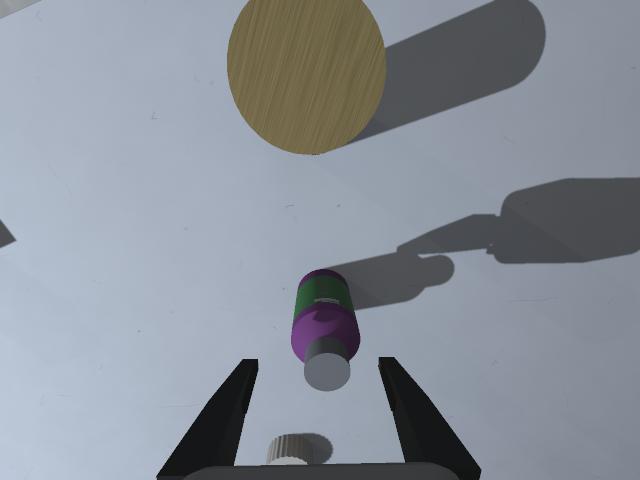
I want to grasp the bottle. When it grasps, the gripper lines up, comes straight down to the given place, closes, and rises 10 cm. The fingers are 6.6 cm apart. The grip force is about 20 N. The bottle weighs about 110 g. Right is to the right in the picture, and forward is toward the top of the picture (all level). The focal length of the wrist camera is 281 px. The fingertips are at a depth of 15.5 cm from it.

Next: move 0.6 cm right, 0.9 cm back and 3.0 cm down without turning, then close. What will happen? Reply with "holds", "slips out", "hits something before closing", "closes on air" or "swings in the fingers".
holds
